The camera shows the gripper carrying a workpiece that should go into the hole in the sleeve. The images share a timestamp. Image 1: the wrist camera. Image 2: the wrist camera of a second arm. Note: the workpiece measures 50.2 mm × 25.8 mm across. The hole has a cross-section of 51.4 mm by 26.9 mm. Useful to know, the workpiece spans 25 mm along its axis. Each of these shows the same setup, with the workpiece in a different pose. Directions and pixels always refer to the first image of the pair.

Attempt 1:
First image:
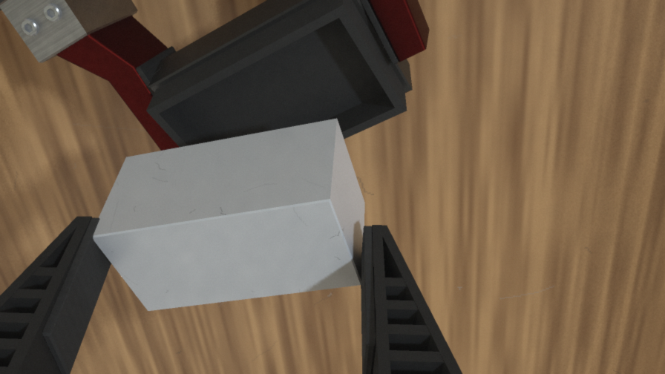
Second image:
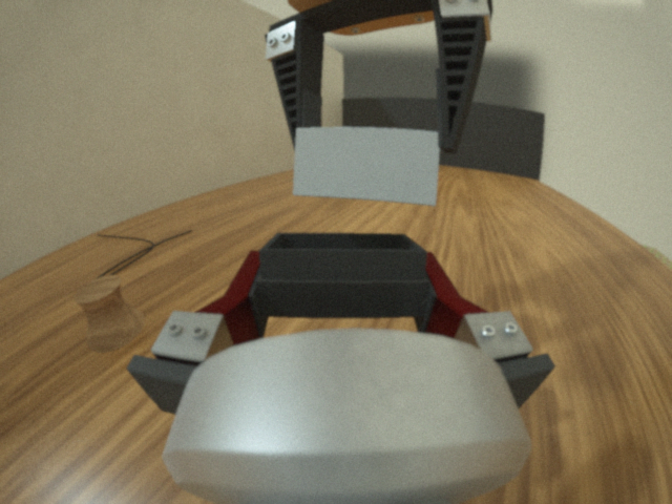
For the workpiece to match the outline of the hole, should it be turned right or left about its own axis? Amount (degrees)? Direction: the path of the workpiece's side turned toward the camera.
15.3 deg left

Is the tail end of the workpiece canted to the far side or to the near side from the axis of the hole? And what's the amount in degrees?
2.7 deg to the far side

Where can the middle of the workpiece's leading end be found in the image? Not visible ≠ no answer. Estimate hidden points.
[247, 179]

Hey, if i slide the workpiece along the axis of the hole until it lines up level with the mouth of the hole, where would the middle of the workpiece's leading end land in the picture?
[256, 140]

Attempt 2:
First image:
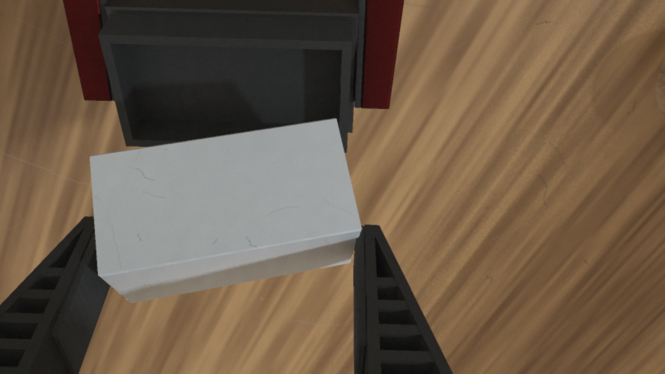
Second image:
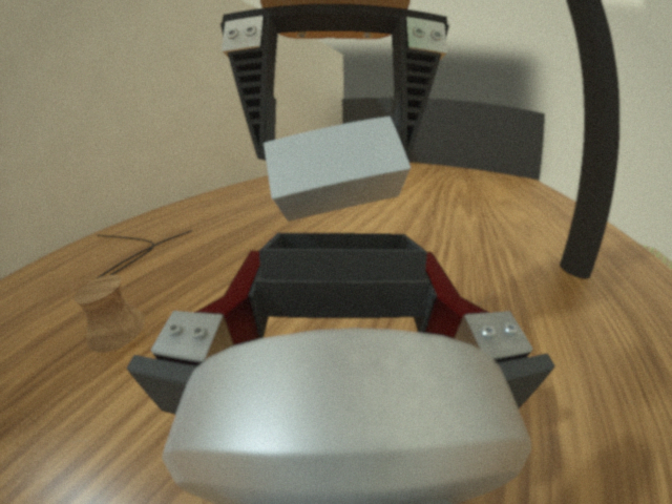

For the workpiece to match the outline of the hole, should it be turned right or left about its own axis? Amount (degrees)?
0.0 deg

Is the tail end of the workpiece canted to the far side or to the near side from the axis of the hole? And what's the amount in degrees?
23.0 deg to the far side

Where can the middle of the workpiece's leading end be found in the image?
[222, 161]

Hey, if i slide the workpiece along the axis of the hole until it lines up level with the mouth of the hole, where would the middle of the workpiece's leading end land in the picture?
[232, 119]

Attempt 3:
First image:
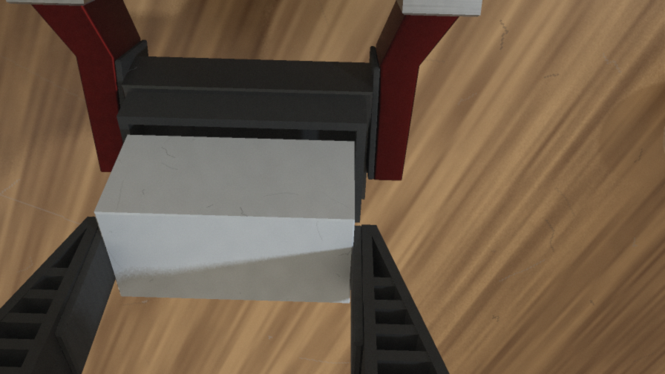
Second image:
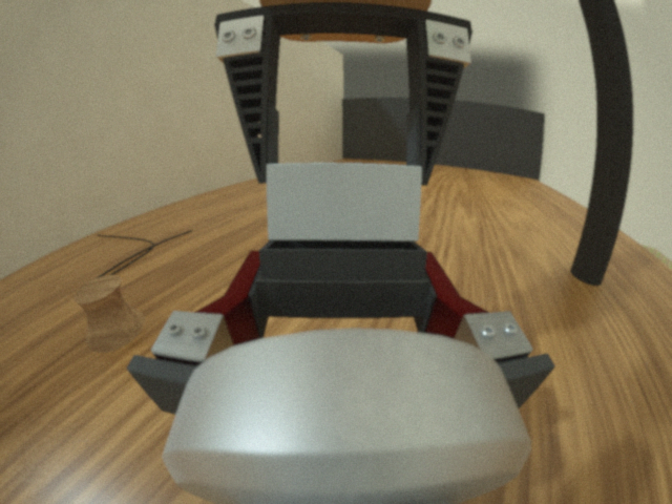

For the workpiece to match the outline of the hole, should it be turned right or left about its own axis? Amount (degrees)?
0.0 deg

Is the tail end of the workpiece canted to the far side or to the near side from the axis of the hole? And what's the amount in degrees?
0.0 deg

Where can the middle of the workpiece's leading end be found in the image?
[245, 180]

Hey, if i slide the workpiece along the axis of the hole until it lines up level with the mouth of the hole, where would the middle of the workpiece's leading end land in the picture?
[246, 173]

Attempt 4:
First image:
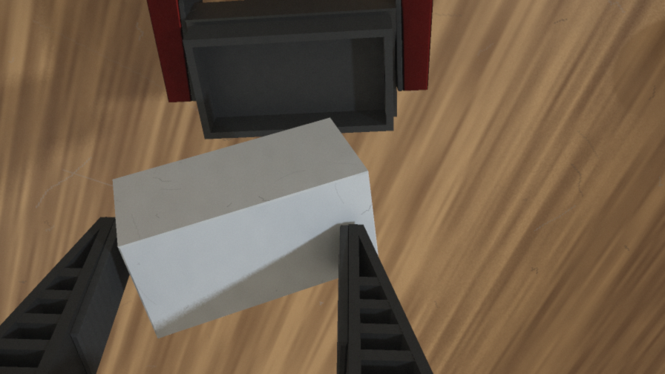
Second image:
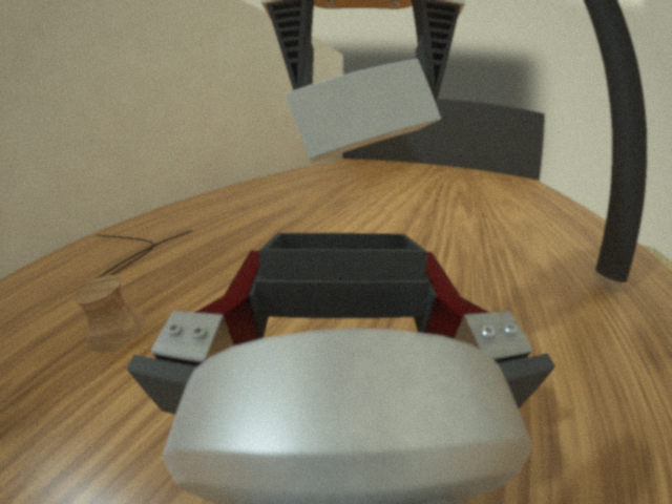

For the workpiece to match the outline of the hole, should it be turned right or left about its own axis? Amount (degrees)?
3.4 deg right

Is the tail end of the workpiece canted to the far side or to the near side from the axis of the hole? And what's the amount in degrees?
7.9 deg to the near side

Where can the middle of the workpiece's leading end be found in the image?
[237, 192]

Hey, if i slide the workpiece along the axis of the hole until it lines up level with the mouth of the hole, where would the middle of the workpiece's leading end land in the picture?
[257, 111]

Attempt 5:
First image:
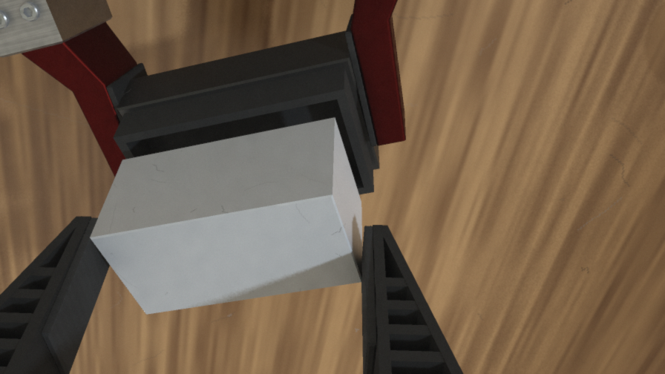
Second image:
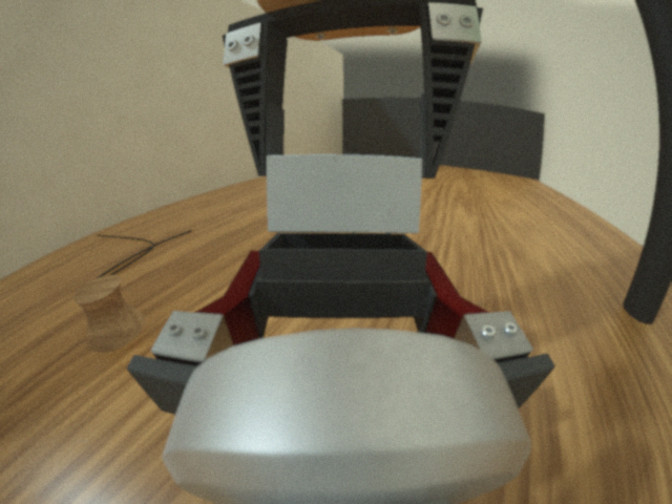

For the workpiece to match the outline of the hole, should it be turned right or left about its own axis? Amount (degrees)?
0.0 deg

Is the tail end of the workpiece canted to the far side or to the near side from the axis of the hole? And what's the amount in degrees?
0.1 deg to the far side

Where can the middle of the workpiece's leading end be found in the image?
[245, 180]

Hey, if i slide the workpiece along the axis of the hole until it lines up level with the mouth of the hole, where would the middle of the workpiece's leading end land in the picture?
[247, 165]
